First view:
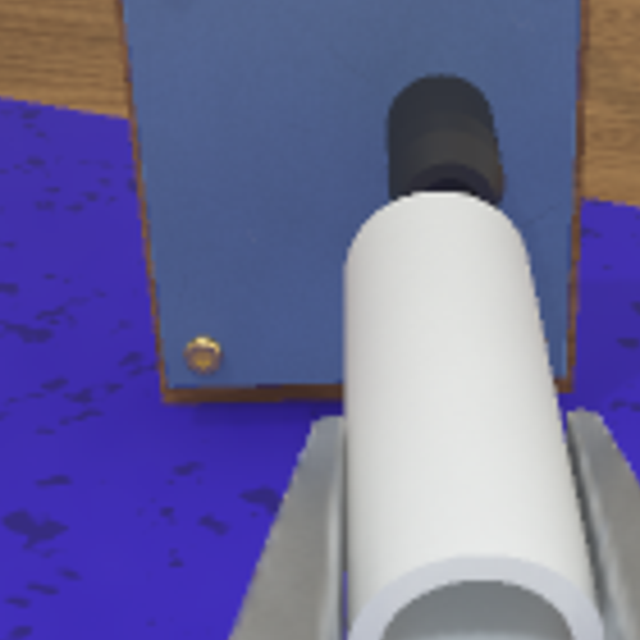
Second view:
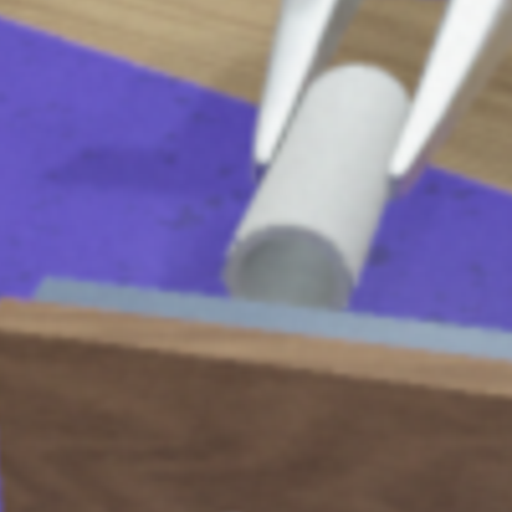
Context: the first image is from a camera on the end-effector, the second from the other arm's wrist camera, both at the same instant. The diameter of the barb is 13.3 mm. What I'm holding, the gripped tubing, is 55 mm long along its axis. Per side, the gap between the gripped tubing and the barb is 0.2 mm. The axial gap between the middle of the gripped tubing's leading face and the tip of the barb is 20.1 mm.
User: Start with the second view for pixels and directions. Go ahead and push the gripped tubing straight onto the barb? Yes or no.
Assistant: No. Tilt the gripped tubing's tail end 2 degrees toward the camera, pivoting on its leading end. Move the gripped tubing 1.4 mm left and 2.5 mm away from the camera. Then push it straight on.
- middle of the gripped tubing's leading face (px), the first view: (436, 272)
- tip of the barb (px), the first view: (448, 206)
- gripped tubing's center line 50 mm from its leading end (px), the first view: (471, 609)
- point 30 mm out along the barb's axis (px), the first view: (463, 338)
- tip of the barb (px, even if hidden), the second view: (237, 370)
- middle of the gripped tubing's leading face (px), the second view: (286, 281)
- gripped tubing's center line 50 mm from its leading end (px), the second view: (350, 132)
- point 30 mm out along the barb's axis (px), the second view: (286, 255)
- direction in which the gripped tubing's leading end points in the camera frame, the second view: [-0.36, 0.60, -0.72]
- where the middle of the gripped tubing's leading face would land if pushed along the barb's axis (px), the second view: (253, 360)
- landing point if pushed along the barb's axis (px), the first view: (429, 190)
